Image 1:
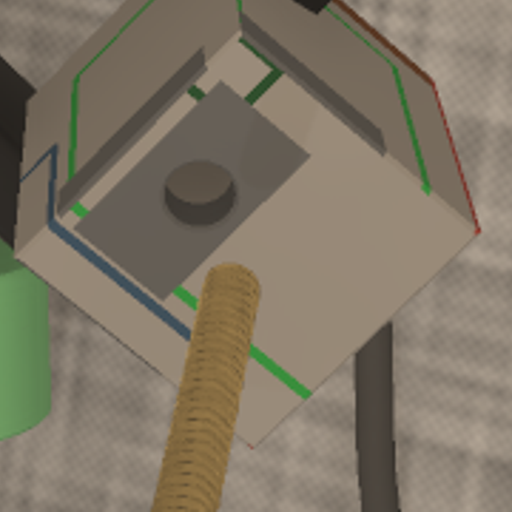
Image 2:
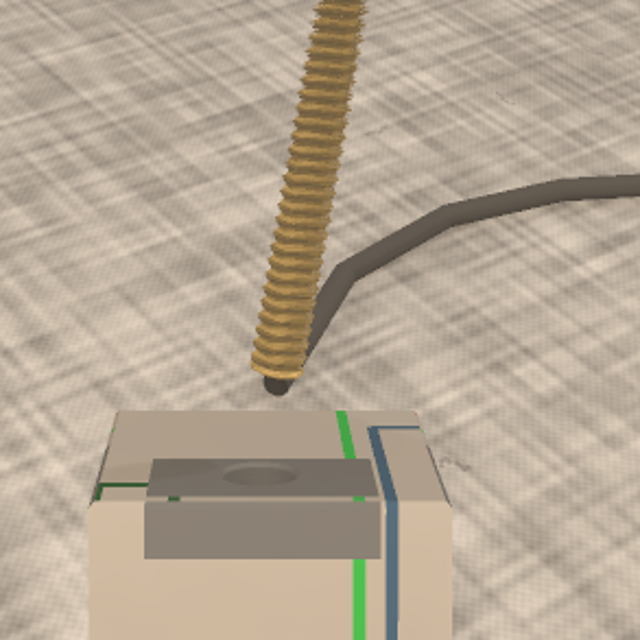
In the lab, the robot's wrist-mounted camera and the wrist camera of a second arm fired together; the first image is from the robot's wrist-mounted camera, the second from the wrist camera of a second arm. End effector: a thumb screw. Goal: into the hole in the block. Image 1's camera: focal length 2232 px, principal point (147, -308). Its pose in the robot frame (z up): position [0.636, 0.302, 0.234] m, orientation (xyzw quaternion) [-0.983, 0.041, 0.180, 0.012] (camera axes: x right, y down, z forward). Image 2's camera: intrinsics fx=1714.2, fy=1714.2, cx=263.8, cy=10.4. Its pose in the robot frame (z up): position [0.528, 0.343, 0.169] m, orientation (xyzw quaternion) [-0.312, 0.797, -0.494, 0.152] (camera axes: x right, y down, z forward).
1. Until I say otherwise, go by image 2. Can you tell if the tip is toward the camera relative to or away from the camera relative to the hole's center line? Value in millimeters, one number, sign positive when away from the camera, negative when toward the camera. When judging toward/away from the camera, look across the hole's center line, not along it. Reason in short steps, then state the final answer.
Image 2: tip at (276, 370), hole at (259, 473)
Image 1: tip at (232, 285), hole at (200, 196)
Let g be the gap along the axis, d the offset away from image 2's camera, and s the offset to the right in image 2
s ≈ 1.1 mm
In image 2 it looks 7.0 mm out along the axis: 0.96 g + 0.29 d = 7.0
In image 1 it looks 1.7 mm across the axis (right is positive): 0.68 d - 0.73 s = 1.7
Solving: g = 6.2 mm, d = 3.7 mm
=> 3.7
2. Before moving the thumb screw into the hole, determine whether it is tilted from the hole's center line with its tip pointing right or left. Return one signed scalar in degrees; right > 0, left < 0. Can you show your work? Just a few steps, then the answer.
Tip at (276, 370)
20 mm back along its center line: (325, 93)
If it were straight, that would be at (277, 87)
The difference has a component of 48.3 px right
At about 14.34 px/mm, that's 48.3 / 14.34 = 3.4 mm
Its rear end leans asin(3.4 / 20) = 10° that way, so its tip points left
=> -10
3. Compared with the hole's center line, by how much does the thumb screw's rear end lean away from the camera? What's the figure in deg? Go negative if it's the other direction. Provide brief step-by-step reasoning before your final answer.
If it were straight, the thumb screw would be seen about 77° from end-on
It's seen about 73° from end-on
Its rear end leans 77 - 73 = 4° toward the camera, so its tip points away from the camera
=> -4
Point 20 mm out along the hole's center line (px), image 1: (211, 352)
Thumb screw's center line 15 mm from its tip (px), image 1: (202, 426)
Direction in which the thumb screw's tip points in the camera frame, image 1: [0.16, -0.33, 0.93]
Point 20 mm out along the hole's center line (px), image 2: (260, 182)
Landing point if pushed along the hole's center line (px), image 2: (275, 457)
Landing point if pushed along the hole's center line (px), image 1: (228, 240)
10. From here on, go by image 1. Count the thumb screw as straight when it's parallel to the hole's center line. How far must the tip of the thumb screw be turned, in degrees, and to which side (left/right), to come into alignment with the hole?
10 degrees, left
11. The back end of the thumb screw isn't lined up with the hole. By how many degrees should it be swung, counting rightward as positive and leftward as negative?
+10°
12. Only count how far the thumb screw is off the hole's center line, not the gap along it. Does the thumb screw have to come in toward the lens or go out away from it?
in
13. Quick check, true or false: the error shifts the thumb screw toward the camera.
False
